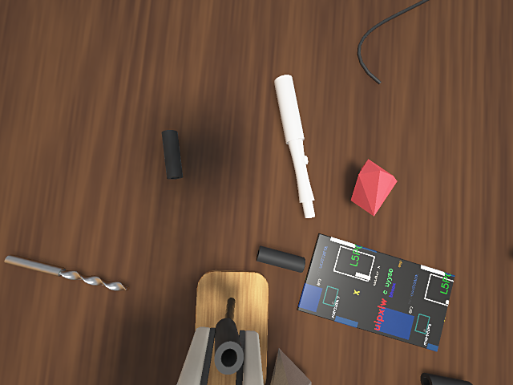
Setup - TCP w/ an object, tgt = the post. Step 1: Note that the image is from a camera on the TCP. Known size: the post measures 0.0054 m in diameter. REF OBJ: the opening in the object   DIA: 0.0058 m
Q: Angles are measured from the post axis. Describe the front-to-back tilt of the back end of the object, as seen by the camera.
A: Leaning toward the camera
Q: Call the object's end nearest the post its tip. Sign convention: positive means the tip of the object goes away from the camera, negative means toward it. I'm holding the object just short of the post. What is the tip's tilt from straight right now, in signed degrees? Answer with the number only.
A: 10.6
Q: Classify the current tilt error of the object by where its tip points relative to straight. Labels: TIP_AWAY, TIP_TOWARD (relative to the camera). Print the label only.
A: TIP_AWAY
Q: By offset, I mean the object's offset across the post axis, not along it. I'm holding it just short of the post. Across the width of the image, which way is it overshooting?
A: To the left.
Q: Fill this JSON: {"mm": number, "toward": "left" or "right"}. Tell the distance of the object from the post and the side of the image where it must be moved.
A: {"mm": 1.0, "toward": "right"}
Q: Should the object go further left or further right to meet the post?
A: right
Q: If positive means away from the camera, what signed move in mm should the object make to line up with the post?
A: +3.1 mm
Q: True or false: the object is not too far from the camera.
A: True
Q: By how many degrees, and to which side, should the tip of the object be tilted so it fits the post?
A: 4.8° to the right
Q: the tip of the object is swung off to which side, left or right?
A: left
